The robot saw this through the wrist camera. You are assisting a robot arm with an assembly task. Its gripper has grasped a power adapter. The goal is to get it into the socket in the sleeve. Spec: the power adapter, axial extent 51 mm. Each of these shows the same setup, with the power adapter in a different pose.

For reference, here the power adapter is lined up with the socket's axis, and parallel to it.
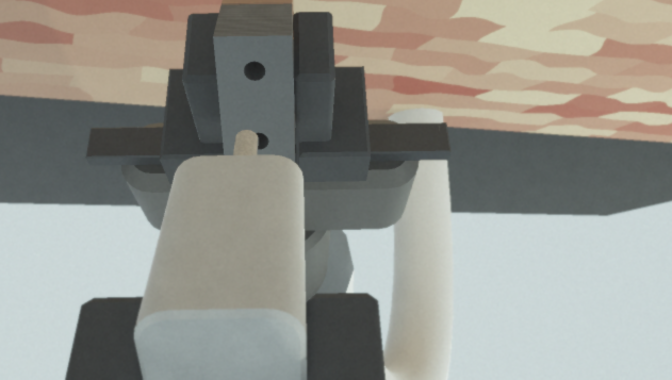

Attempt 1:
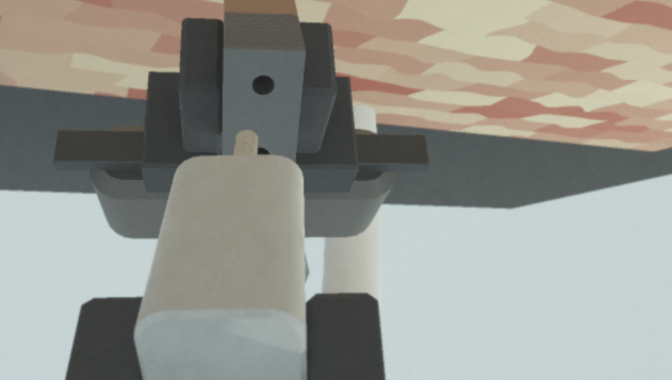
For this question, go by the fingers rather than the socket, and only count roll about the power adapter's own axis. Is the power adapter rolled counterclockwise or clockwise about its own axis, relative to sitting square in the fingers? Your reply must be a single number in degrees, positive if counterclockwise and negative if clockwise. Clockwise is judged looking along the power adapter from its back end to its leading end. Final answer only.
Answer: 0
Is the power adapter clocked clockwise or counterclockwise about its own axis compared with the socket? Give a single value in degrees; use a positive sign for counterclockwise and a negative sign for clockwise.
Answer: 5
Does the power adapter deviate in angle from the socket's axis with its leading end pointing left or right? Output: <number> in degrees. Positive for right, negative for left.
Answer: 5
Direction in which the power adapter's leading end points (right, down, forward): [-0.02, -0.53, 0.84]

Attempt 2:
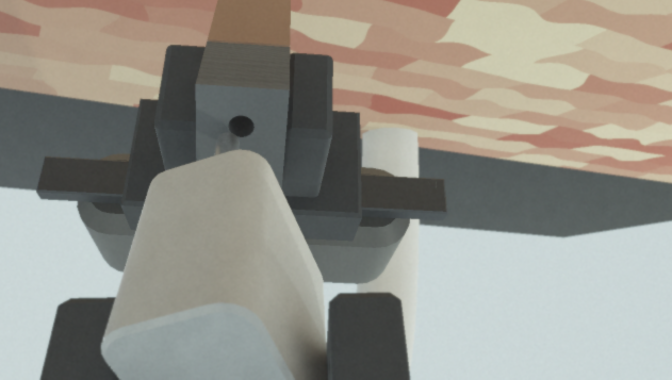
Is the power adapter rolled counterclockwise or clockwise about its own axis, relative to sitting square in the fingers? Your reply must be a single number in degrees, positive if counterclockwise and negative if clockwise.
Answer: 19
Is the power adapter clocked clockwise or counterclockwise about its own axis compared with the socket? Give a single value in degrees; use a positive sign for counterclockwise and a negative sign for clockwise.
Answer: 24
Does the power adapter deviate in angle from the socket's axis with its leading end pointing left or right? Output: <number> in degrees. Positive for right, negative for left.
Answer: 0
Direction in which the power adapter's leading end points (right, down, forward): [-0.02, -0.53, 0.84]

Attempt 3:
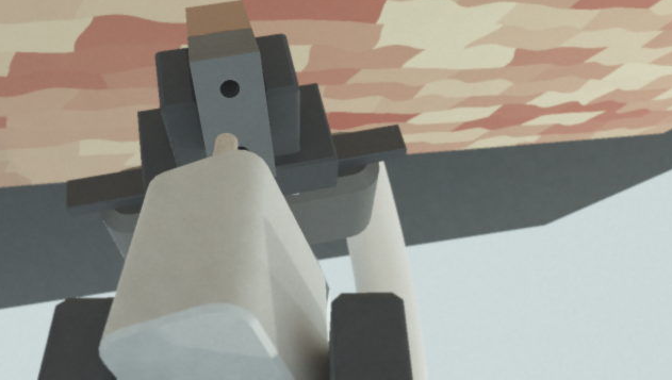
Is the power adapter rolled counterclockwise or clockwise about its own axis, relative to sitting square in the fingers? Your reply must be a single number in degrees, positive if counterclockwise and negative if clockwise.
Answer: 21
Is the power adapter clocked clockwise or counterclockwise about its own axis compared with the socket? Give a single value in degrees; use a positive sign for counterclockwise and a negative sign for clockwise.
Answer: 16
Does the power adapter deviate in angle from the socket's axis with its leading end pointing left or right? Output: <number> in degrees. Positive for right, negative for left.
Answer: 10
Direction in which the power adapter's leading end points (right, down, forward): [-0.02, -0.53, 0.84]

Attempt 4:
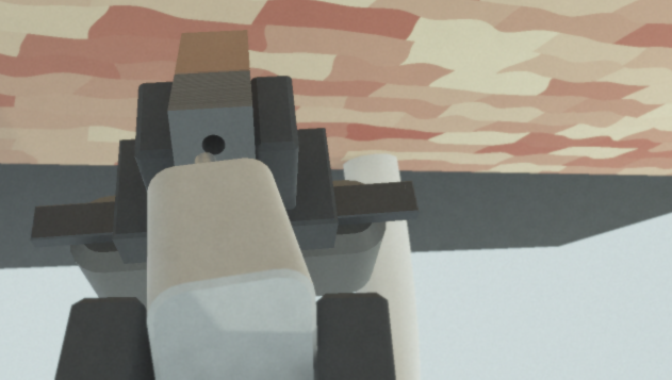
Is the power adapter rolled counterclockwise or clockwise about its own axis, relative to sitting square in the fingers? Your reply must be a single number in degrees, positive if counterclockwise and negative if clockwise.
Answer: 1
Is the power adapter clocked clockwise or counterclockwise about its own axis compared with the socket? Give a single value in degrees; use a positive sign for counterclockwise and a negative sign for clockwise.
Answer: 0
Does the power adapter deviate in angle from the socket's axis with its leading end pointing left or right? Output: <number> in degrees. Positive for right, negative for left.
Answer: -6
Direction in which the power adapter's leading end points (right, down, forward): [-0.22, -0.38, 0.90]

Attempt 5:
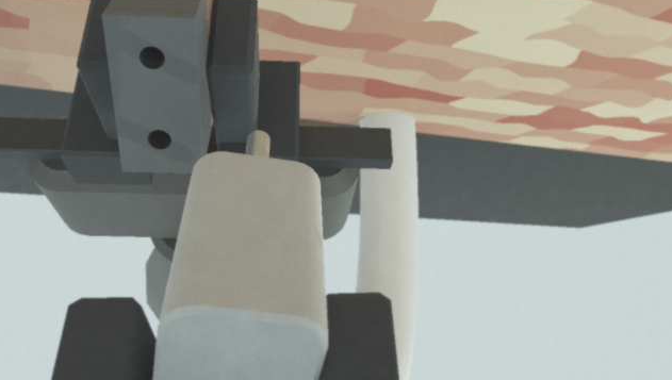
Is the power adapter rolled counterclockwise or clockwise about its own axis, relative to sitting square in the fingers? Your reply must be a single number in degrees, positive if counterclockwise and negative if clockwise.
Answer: -11
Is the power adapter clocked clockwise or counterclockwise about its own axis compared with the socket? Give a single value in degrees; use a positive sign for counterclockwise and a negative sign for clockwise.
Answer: -8
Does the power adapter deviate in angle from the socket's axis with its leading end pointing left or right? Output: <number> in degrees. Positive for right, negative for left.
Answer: 0
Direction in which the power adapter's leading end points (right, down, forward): [-0.02, -0.53, 0.84]
